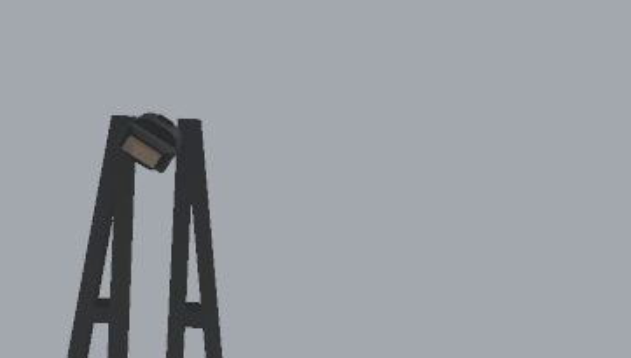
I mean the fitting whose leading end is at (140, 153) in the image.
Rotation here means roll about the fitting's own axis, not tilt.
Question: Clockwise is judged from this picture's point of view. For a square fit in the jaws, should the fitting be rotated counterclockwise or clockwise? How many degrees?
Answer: 29.3° counterclockwise

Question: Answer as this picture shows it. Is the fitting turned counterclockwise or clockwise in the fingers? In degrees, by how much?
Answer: 29.3° clockwise
